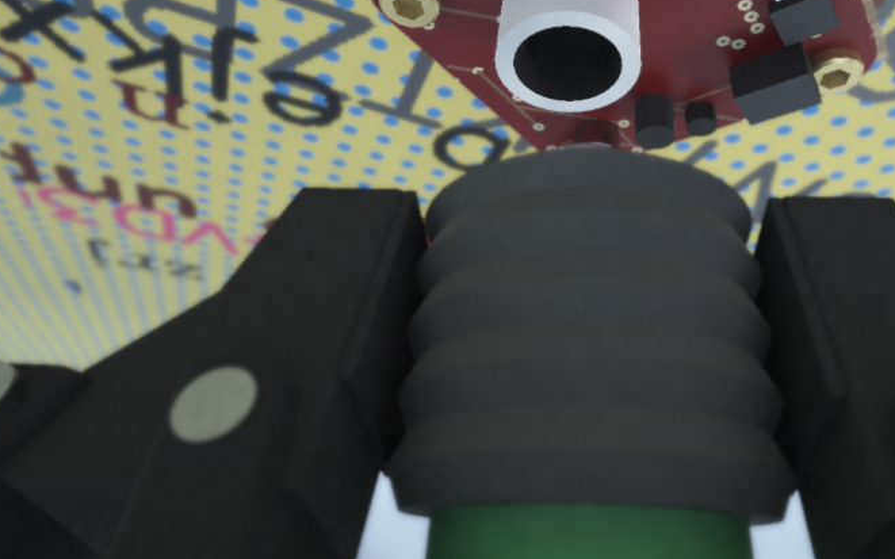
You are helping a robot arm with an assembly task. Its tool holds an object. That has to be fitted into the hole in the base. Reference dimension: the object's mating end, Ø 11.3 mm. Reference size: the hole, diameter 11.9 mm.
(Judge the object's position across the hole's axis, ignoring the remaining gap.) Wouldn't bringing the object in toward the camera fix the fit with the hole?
Yes
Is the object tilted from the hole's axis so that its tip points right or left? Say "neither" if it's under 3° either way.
neither
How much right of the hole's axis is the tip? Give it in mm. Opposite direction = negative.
2.3
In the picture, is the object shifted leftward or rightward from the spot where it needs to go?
It's shifted rightward.
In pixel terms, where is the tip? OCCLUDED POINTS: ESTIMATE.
[586, 172]
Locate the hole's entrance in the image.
[567, 66]
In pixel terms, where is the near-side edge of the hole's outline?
[568, 25]
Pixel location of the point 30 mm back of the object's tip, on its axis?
[587, 498]
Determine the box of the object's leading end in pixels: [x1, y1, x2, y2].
[534, 143, 637, 198]
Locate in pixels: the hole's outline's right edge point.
[622, 67]
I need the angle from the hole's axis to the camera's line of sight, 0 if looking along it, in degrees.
47.1°
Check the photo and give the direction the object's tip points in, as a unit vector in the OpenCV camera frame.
[0.03, -0.84, 0.54]
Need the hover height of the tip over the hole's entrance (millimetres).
11.0 mm
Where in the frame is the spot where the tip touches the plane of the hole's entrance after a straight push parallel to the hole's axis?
[587, 91]
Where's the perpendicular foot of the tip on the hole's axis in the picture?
[564, 149]
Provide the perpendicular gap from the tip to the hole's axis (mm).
4.7 mm
